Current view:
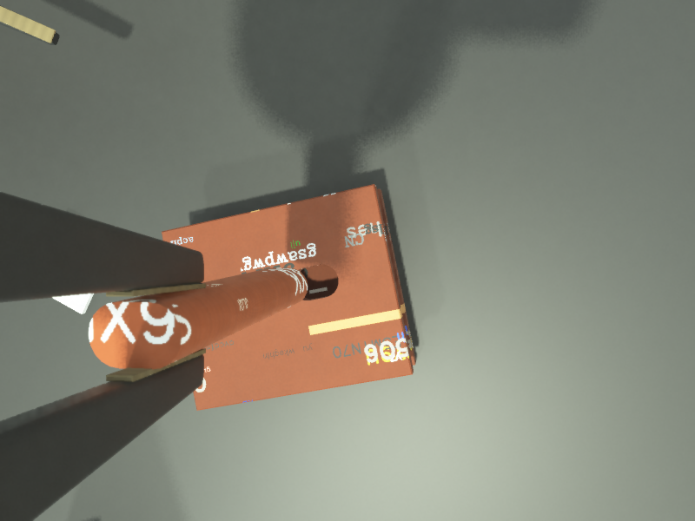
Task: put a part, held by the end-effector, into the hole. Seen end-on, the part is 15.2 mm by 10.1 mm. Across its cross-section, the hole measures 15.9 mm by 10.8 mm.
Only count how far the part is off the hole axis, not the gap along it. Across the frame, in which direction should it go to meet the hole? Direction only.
right
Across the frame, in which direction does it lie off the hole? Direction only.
left
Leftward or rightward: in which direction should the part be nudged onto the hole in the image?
Rightward
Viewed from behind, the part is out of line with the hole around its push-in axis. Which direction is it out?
Clockwise
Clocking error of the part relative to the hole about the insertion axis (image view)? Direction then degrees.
CW 11 deg
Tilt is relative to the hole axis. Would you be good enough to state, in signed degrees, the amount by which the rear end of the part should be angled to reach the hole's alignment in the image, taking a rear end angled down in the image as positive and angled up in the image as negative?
-2°
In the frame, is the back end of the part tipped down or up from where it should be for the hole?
down
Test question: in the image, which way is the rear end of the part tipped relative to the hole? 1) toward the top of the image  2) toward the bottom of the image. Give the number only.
2
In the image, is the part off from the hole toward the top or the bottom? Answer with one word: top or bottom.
top
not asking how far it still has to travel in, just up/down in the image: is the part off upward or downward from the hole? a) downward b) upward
b
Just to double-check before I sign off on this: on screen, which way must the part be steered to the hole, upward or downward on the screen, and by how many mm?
Downward, 1 mm
